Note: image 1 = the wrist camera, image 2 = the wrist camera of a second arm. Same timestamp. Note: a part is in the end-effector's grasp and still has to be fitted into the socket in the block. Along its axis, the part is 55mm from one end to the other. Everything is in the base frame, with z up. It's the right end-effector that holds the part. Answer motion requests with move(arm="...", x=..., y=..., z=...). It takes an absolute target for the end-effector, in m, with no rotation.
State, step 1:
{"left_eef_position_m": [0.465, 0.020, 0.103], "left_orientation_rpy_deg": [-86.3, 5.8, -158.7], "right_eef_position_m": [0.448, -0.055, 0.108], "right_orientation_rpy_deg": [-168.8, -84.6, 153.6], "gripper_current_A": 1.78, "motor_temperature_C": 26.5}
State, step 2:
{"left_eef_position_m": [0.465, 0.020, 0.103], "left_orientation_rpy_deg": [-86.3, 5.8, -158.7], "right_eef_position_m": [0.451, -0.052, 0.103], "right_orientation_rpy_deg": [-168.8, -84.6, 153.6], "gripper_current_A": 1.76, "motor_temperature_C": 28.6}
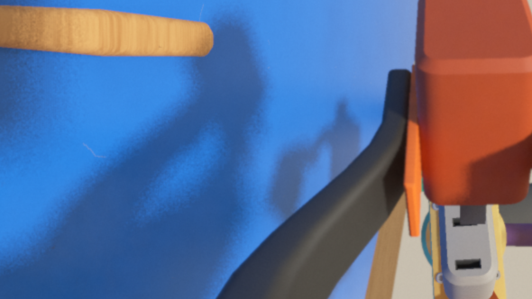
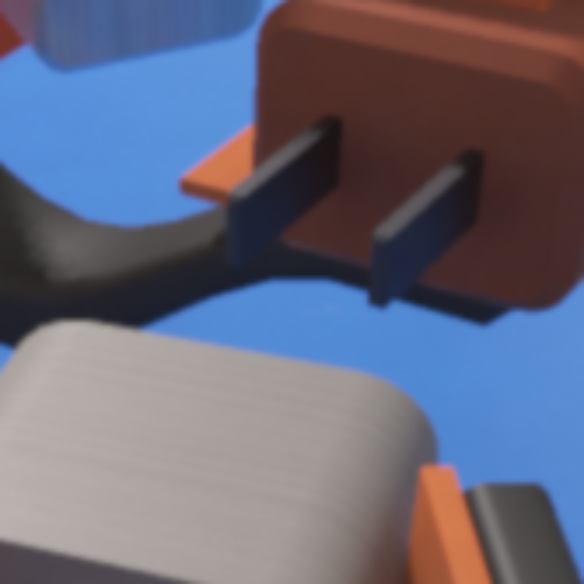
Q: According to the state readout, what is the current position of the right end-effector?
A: [0.451, -0.052, 0.103]
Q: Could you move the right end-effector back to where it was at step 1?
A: move(arm="right", x=0.448, y=-0.055, z=0.108)
